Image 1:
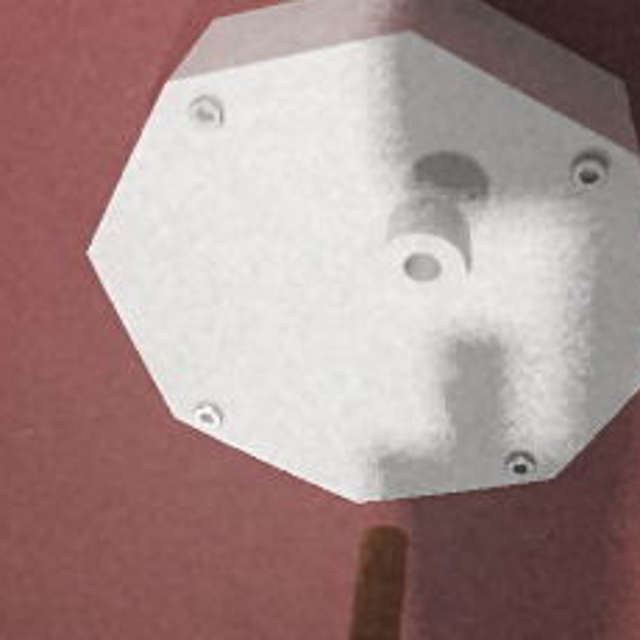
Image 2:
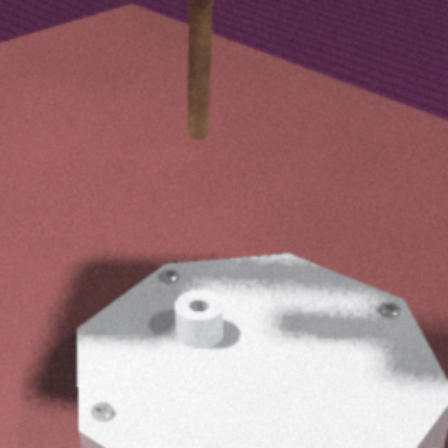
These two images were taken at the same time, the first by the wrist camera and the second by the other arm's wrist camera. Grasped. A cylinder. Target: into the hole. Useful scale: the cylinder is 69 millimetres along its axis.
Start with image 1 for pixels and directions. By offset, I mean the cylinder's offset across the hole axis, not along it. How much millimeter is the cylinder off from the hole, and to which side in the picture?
1 mm to the right
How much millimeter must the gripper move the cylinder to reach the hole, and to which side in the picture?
1 mm to the left
